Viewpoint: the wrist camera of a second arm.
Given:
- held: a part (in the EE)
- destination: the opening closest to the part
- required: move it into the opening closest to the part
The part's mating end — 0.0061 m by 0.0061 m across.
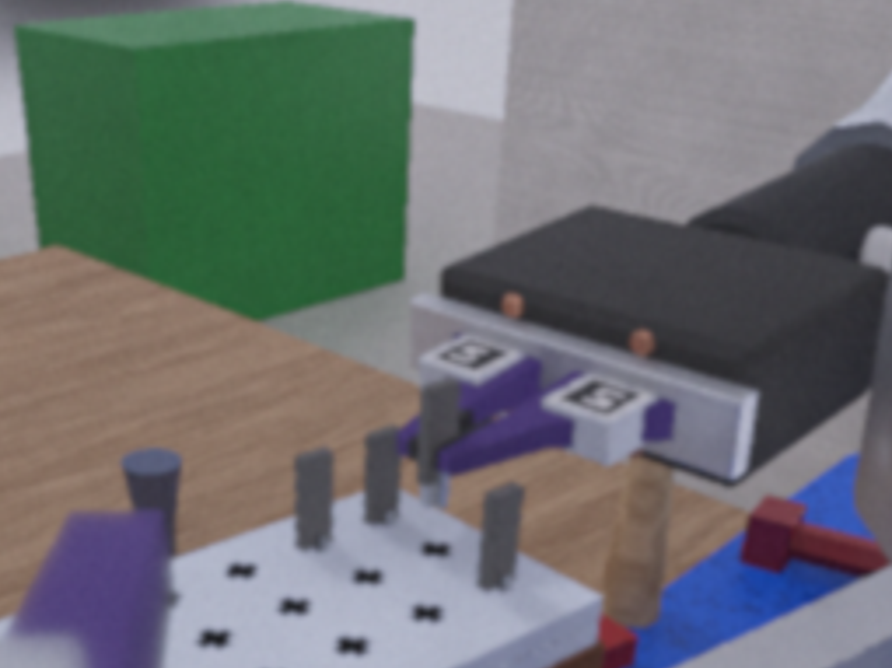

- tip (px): (434, 503)
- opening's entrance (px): (435, 549)
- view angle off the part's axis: 63°
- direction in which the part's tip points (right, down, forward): [-0.01, 0.85, 0.53]
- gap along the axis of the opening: 8.9 mm
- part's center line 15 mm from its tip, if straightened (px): (438, 436)
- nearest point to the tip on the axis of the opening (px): (438, 511)
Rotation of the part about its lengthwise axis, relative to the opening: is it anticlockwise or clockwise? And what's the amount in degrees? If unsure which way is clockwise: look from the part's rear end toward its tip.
Unclear from this view: somewhere between 26° clockwise and 29° anticlockwise. I'd look again from closer, or from another side.
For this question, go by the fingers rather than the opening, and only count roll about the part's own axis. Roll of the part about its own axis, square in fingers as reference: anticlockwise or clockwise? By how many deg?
Can't tell exactly from this view: somewhere between 47° clockwise and 8° anticlockwise. A closer look or another angle would help.
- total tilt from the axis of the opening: 0°
